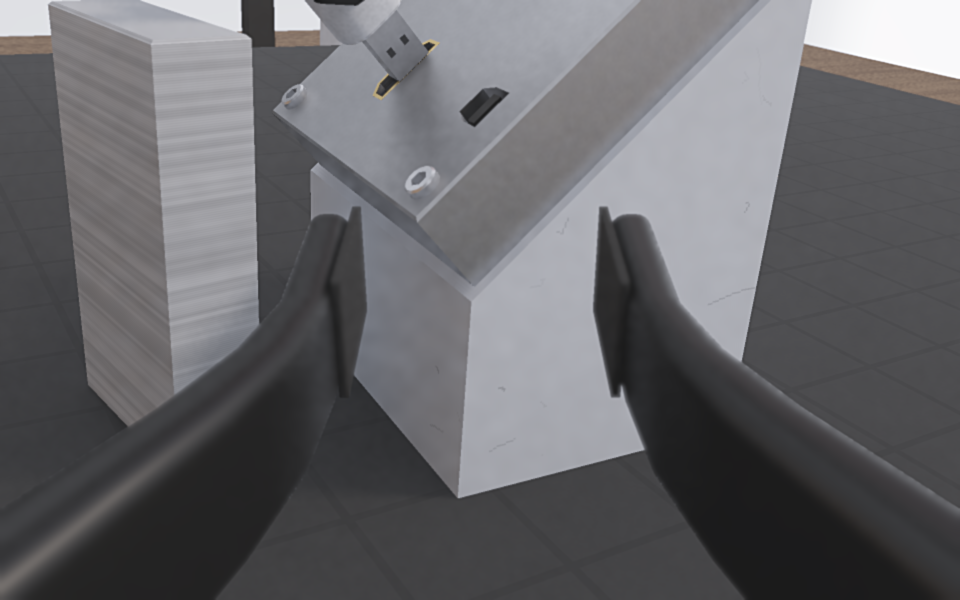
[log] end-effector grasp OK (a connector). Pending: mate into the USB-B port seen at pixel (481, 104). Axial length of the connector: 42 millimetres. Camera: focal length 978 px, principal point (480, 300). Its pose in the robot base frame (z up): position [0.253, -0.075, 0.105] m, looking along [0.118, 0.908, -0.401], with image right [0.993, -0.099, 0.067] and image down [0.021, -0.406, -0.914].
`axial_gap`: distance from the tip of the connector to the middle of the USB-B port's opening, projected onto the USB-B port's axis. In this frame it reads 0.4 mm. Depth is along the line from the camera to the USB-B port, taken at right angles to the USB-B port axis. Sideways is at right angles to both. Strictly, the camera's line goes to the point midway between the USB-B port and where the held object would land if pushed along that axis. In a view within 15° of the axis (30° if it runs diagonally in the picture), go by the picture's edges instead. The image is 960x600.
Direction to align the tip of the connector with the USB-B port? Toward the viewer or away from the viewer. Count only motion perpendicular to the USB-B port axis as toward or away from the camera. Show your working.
Tip at (406, 63), USB-B port at (481, 104)
Gap along the axis ≈ 0.4 mm
Pushed straight in, it lands at (407, 64)
Its miss has a component of 76.9 px away from the viewer
Scale that way ≈ 2.48 px/mm
Offset = 76.9 / 2.48 = 31.0 mm
Final answer: toward
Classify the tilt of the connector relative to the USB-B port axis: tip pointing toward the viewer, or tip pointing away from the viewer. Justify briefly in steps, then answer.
Tip at (406, 63)
10 mm back along its center line: (376, 25)
If it were straight, that would be at (375, 23)
The difference has a component of 1.3 px toward the viewer
At about 2.03 px/mm, that's 1.3 / 2.03 = 0.6 mm
Its rear end leans asin(0.6 / 10) = 3° that way, so its tip points away from the viewer
Final answer: away
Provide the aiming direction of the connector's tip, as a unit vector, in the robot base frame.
[0.60, 0.32, -0.73]
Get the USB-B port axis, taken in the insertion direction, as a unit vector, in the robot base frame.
[0.61, 0.26, -0.75]
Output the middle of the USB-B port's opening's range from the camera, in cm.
16.8 cm
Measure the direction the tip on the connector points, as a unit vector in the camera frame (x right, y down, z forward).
[0.51, 0.55, 0.65]
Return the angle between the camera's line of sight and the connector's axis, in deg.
62
